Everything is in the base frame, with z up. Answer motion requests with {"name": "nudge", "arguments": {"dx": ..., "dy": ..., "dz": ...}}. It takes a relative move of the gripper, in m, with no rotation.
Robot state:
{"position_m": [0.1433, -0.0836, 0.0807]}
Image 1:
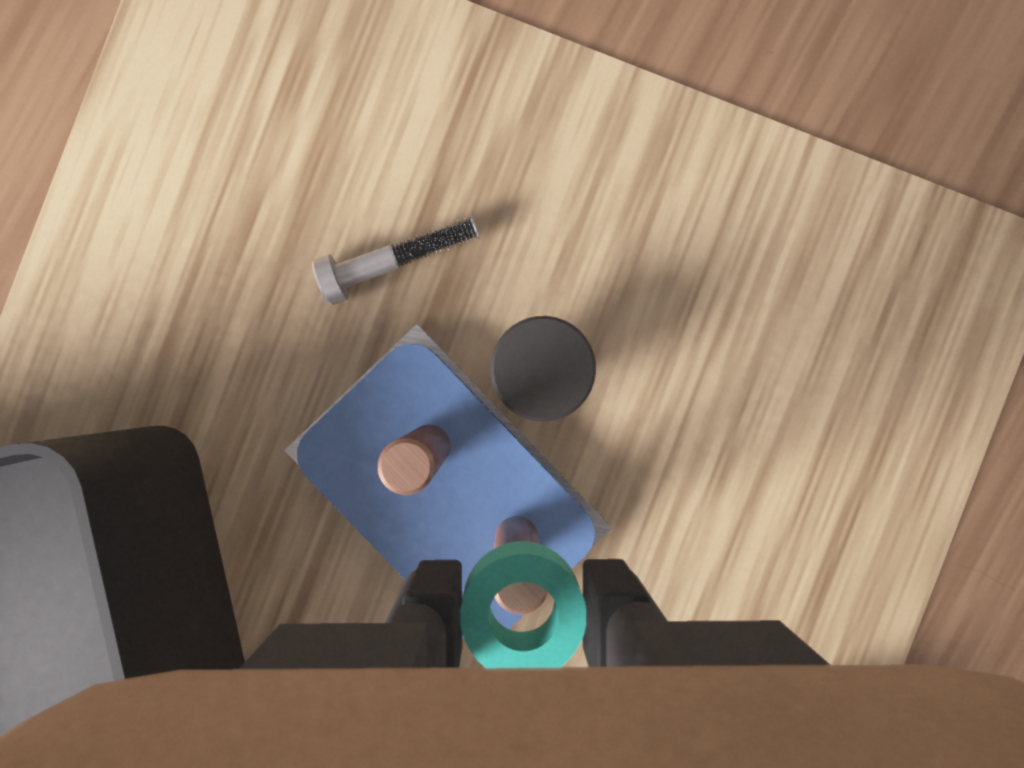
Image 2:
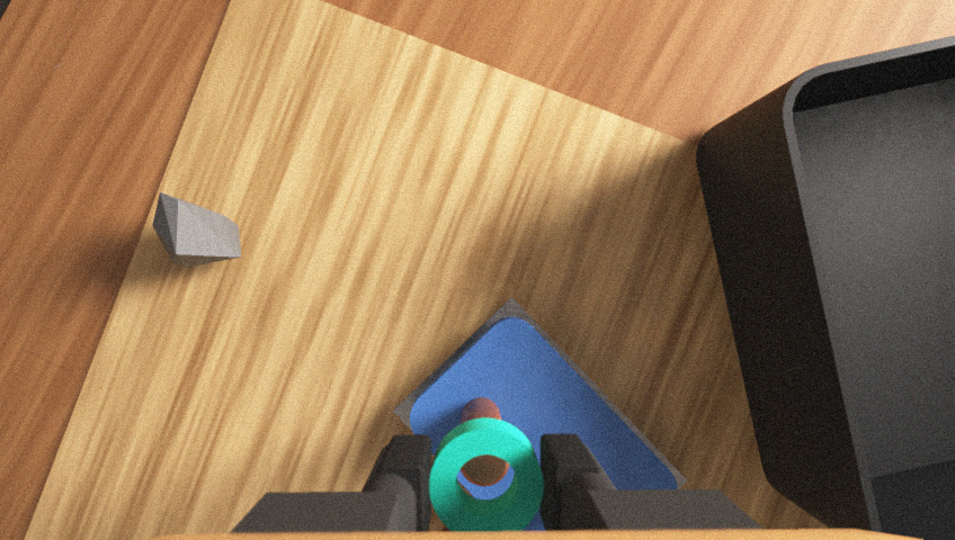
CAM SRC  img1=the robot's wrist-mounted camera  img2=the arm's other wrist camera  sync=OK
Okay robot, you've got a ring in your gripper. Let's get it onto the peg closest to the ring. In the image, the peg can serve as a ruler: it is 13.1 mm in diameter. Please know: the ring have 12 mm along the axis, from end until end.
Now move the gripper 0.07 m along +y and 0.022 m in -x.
{"name": "nudge", "arguments": {"dx": -0.0220, "dy": 0.0700, "dz": 0.0000}}
